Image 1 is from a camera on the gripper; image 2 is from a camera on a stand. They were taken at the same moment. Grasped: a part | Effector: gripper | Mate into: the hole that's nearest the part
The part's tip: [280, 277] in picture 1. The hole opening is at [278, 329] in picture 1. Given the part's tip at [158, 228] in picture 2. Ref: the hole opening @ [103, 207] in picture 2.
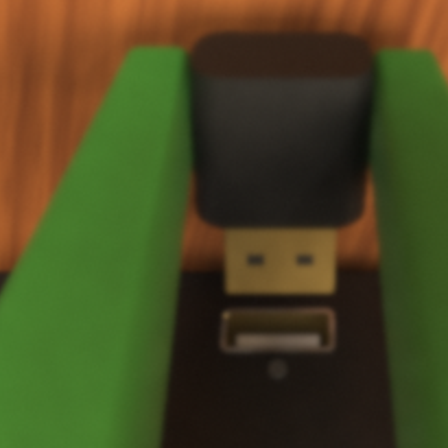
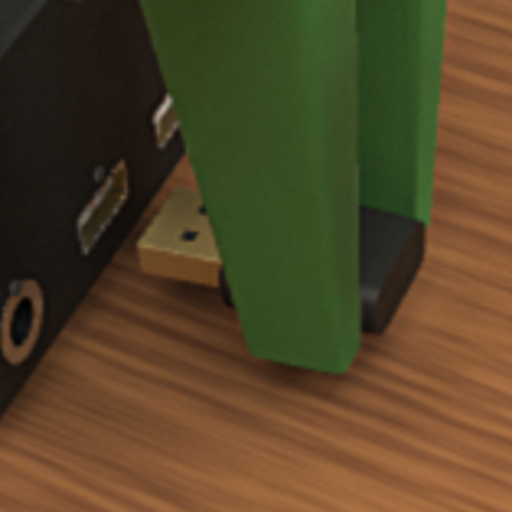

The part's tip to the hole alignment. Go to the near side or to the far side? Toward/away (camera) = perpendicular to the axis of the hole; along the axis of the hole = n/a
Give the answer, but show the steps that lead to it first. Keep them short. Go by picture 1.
Picture 1: tip at [280, 277], hole at [278, 329]
Picture 2: tip at [158, 228], hole at [103, 207]
Let g be the gap along the axis, d the offset away from picture 1's camera, and s the offset to the right in picture 1
s ≈ 0.2 mm
In picture 1 it looks 5.6 mm out along the axis: 0.58 g + 0.81 d = 5.6
In picture 2 it looks 7.1 mm out along the axis: 0.91 g + 0.28 d - 0.3 s = 7.1
Solving: g = 7.4 mm, d = 1.6 mm
Answer: near side
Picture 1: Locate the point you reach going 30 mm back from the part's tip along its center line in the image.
[281, 72]
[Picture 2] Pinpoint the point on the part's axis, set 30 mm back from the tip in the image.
[383, 273]
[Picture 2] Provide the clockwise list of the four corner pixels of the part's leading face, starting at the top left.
[175, 185], [179, 213], [140, 272], [135, 244]
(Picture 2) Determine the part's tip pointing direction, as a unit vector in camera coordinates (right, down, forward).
[-0.92, -0.20, 0.33]
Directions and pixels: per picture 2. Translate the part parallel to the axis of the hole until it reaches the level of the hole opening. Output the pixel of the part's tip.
[104, 218]
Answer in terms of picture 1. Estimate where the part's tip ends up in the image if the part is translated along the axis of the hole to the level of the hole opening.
[279, 318]
